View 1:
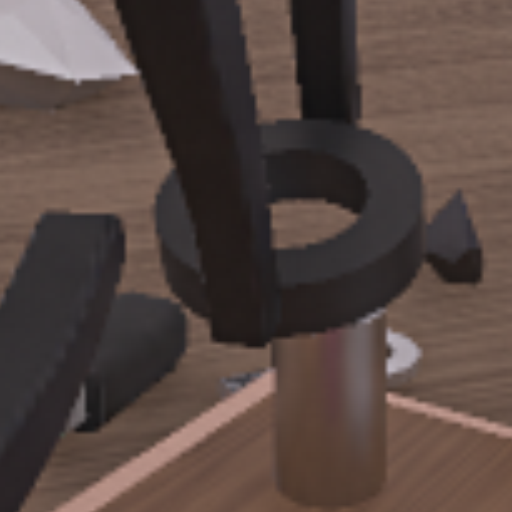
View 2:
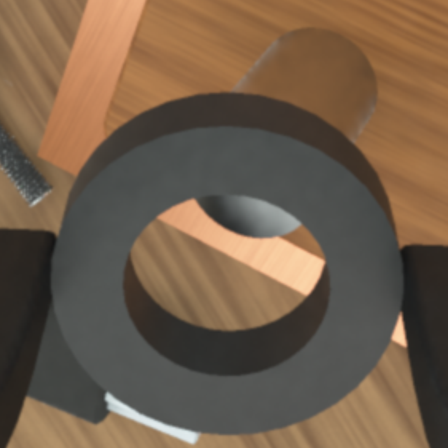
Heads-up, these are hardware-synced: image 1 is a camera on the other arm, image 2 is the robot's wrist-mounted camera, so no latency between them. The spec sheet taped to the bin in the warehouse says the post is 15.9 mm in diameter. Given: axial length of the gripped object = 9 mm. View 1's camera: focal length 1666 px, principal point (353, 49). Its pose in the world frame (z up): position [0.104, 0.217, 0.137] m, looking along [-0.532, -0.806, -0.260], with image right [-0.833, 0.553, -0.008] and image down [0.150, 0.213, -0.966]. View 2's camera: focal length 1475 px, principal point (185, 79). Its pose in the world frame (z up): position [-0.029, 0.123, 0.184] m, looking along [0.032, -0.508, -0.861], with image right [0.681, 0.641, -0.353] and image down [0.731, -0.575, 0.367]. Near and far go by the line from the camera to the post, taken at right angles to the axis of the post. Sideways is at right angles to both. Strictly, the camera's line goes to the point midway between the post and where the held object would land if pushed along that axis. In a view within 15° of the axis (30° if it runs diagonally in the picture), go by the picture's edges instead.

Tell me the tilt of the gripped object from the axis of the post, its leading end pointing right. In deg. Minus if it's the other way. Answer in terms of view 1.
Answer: +3.9
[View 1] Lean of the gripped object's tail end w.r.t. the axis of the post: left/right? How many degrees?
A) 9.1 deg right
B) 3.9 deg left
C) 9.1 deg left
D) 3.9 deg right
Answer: B
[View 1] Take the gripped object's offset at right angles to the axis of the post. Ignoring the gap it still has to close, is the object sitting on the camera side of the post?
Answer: No
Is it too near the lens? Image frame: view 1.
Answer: No
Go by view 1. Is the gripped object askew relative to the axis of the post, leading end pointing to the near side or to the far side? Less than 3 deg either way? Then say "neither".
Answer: Far side
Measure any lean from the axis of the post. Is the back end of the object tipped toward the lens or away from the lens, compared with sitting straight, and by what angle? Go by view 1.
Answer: Toward the lens, 17.8°
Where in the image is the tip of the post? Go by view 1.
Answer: (328, 304)
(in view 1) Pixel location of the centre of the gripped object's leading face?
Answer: (294, 248)
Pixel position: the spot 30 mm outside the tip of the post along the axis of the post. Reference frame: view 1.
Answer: (325, 98)
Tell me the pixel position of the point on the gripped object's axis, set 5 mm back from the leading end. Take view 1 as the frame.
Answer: (291, 220)
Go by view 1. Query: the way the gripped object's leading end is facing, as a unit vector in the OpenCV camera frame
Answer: [0.07, 0.84, 0.54]
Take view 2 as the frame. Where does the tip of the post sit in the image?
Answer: (250, 175)
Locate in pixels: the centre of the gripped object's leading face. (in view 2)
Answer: (227, 245)
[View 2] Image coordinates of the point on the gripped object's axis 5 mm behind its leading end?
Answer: (227, 268)
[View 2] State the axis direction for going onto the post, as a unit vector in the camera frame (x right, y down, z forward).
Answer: [0.35, -0.37, 0.86]
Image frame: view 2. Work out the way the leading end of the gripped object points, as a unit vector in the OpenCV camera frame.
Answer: [0.04, -0.38, 0.92]
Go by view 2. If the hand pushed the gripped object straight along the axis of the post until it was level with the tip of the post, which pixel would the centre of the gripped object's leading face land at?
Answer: (251, 212)
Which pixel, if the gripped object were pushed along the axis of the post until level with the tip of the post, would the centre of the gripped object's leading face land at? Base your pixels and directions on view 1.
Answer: (295, 301)
